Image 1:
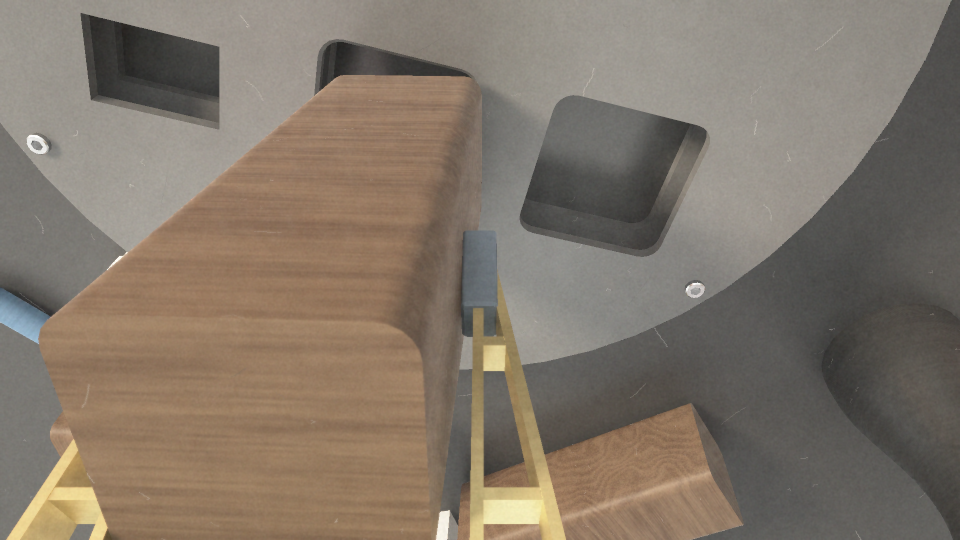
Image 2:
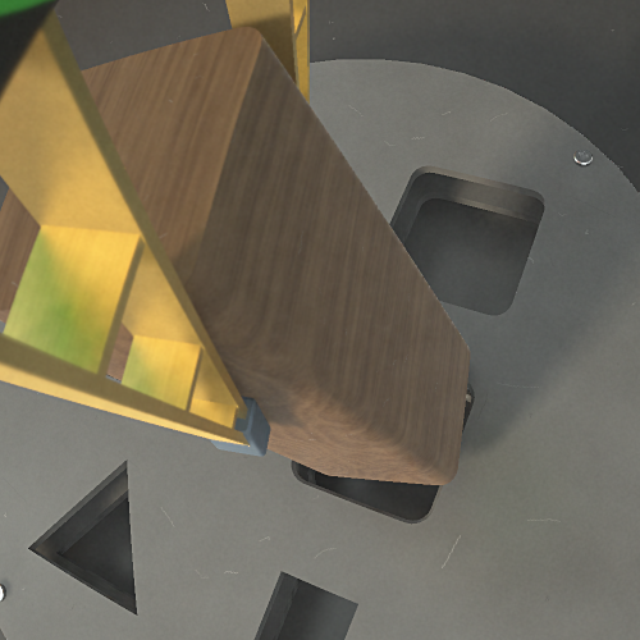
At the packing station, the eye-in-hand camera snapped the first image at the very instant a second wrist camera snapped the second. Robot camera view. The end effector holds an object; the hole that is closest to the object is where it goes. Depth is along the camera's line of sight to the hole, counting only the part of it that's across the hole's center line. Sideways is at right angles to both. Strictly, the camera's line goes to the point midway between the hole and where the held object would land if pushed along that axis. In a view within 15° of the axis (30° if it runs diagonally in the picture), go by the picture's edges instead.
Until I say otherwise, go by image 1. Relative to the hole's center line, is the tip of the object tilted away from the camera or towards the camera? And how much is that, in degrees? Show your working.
If it were straight, the object would be seen about 27° from end-on
It's seen about 20° from end-on
Its tail end leans 27 - 20 = 7° towards the camera, so its tip points away from the camera
So: Away, 7°

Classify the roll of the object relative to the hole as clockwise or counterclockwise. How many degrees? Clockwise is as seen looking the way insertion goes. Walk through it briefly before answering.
Across its tip, its midline runs from [335, 149] to [481, 152]
Matched to the hole, that would run from [335, 132] to [479, 168]
So it's rolled about 14° counterclockwise
So: Counterclockwise, 14°

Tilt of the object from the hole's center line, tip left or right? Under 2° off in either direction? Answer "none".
Right

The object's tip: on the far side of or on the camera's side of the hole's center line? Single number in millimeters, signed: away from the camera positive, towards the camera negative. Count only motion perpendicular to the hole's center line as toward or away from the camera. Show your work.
Image 1: tip at [408, 150], hole at [390, 130]
Image 2: tip at [392, 407], hole at [381, 430]
Let g be the gap along the axis, d the offset away from image 1's camera, and s the offset to the right in image 1
s ≈ 6.6 mm
In image 1 it looks 3.5 mm out along the axis: 0.44 g + 0.9 d - 0.03 s = 3.5
In image 2 it looks 2.9 mm out along the axis: 0.31 g - 0.89 d + 0.35 s = 2.9
Solving: g = 5.7 mm, d = 1.3 mm
So: 1.3

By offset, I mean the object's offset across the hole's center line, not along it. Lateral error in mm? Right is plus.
6.6 mm

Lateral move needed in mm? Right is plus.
-6.6 mm
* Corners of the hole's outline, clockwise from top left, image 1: [323, 38], [480, 77], [448, 209], [310, 177]
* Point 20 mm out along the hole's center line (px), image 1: [378, 161]
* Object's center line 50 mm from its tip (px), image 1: [373, 221]
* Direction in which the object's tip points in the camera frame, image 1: [0.05, -0.47, 0.88]
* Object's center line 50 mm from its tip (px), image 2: [319, 347]
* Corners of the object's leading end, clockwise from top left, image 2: [336, 337], [472, 339], [455, 486], [314, 474]
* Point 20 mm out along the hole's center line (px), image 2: [366, 412]
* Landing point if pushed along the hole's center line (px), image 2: [396, 413]
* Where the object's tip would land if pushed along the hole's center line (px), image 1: [410, 142]

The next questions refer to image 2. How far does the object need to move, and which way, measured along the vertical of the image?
5.1 mm toward the bottom

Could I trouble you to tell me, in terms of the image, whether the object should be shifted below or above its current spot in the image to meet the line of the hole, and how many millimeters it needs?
Below, 5.1 mm

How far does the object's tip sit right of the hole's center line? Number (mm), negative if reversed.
4.3
